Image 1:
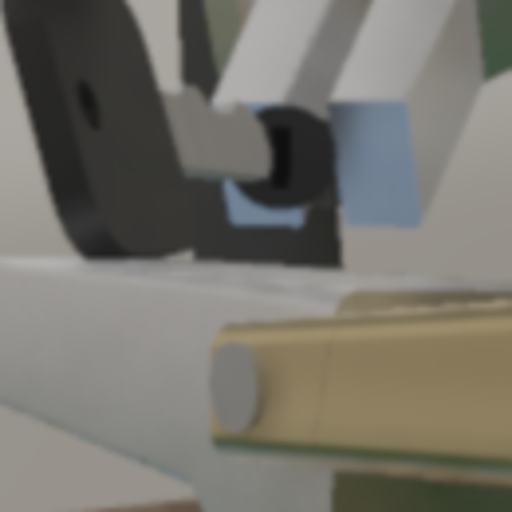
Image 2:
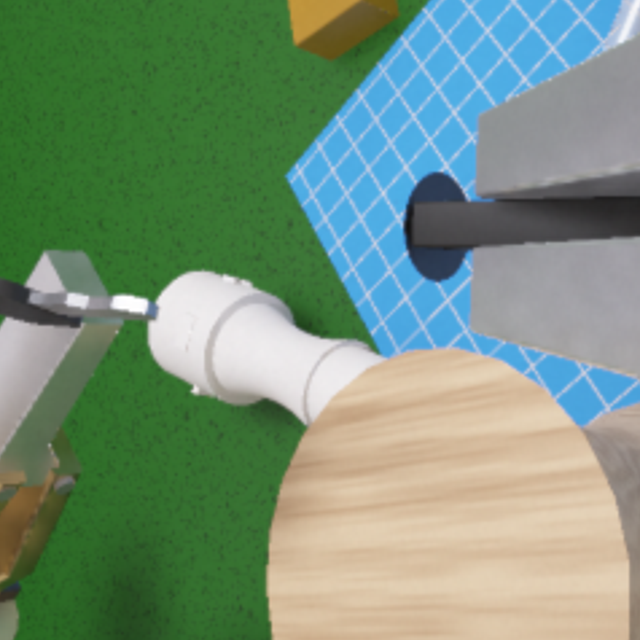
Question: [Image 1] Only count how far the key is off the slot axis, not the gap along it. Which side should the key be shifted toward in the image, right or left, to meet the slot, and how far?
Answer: Left, 13 mm
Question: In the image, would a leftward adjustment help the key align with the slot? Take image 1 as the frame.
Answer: Yes
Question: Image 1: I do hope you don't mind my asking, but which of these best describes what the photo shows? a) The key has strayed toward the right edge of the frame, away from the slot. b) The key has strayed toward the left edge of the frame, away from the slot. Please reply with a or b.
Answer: a
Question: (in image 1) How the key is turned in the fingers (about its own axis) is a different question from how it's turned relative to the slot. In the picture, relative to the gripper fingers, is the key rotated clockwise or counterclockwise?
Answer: It's rotated counterclockwise.
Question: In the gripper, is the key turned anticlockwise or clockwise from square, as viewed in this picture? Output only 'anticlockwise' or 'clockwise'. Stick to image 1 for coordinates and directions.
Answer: anticlockwise
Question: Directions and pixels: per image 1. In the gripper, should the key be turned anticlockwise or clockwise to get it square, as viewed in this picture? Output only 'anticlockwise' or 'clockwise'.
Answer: clockwise
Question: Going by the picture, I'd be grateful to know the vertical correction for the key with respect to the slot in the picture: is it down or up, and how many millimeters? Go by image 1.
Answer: Up, 1 mm
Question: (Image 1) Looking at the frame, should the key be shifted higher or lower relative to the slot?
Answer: Higher
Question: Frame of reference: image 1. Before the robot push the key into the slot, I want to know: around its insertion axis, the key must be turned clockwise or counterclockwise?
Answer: Clockwise
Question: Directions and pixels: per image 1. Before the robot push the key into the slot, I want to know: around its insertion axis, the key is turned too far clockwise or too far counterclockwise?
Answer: Too far counterclockwise
